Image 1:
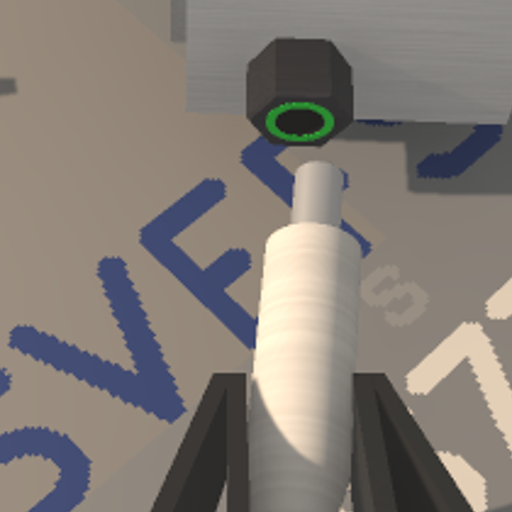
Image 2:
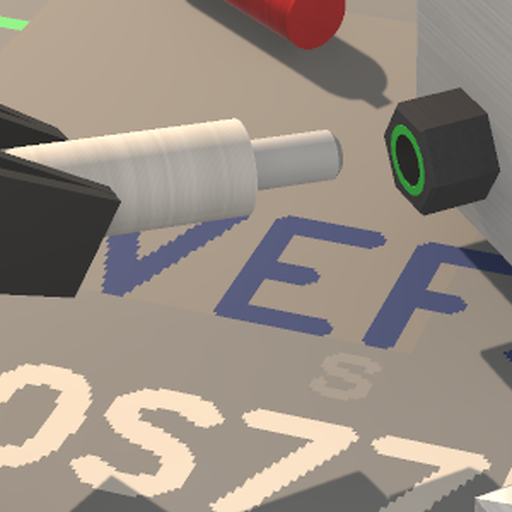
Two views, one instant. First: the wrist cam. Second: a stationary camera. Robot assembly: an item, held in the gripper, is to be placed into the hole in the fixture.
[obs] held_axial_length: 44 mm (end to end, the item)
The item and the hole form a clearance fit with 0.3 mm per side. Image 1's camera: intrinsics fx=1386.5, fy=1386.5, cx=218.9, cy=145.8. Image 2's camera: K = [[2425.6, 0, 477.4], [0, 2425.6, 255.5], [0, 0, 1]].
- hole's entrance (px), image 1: [299, 122]
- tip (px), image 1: [319, 170]
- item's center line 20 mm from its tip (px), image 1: [308, 321]
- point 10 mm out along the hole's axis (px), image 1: [300, 192]
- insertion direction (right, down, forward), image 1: [0.03, -0.83, 0.55]
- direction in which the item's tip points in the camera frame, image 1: [0.10, -0.79, 0.61]
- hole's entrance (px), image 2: [407, 160]
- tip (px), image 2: [336, 153]
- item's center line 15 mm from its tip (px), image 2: [205, 172]
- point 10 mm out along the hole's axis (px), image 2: [327, 181]
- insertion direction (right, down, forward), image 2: [0.88, -0.25, 0.40]
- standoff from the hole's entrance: 1.0 cm
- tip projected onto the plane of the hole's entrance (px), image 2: [415, 133]
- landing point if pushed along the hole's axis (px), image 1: [319, 100]
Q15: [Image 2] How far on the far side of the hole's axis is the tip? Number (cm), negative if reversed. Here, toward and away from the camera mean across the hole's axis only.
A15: -0.4
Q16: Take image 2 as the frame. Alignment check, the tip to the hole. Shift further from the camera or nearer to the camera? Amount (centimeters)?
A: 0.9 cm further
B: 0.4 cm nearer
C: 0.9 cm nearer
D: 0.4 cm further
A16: D
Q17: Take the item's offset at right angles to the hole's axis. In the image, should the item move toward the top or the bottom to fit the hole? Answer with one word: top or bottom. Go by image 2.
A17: bottom
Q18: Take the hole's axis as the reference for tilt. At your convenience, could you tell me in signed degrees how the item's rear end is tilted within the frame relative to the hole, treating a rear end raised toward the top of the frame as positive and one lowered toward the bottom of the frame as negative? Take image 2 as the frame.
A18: +6°
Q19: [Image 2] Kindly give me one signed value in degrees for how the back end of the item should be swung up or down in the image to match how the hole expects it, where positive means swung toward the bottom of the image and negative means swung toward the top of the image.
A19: +6°
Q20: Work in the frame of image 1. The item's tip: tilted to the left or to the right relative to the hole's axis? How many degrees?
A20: 4 degrees right
